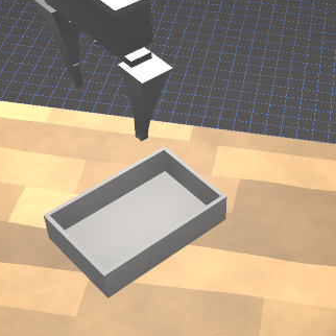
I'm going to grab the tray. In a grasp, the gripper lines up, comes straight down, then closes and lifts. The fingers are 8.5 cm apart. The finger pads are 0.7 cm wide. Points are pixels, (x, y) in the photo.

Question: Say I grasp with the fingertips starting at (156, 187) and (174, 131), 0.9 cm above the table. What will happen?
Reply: It's held firmly, and lifts cleanly.
